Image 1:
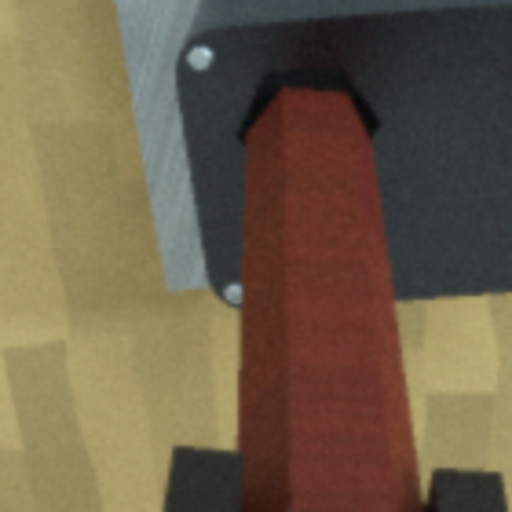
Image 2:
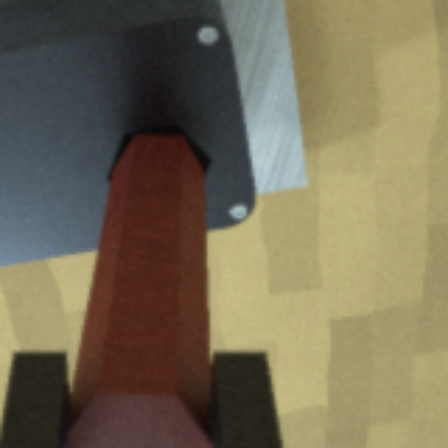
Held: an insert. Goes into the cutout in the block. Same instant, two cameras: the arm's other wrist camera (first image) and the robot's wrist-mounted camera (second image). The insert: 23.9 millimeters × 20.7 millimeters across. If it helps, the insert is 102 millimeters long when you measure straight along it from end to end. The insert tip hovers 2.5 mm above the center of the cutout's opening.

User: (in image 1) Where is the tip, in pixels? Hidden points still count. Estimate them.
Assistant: (309, 138)
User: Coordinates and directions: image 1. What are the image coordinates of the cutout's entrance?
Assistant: (308, 129)
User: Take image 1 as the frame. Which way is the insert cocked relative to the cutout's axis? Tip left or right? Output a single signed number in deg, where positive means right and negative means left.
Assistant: -3
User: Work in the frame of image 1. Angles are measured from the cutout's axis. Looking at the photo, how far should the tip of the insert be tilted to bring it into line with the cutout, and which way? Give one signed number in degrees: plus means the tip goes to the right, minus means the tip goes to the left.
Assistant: 3°
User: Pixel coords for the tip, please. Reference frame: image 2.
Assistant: (158, 172)
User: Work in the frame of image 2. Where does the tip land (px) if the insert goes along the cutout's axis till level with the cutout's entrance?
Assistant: (158, 167)
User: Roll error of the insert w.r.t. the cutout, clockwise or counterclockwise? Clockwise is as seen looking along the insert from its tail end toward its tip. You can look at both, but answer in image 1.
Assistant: clockwise
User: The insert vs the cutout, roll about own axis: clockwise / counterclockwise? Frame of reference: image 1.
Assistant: clockwise
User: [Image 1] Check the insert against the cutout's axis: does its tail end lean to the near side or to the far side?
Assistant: far side
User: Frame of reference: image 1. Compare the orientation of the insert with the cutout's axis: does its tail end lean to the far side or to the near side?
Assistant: far side
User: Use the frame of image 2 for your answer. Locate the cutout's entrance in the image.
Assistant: (159, 170)
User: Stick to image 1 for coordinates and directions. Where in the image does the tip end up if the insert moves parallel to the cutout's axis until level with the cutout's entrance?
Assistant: (309, 133)
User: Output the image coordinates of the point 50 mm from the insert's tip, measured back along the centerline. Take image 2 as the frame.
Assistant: (150, 272)
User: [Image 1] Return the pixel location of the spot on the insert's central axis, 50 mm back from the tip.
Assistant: (318, 299)
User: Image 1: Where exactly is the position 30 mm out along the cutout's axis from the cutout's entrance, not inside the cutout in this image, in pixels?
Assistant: (305, 198)
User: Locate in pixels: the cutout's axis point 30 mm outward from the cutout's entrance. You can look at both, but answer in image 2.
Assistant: (162, 235)
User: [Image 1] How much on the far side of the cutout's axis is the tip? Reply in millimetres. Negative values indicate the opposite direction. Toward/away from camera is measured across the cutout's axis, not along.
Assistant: 1
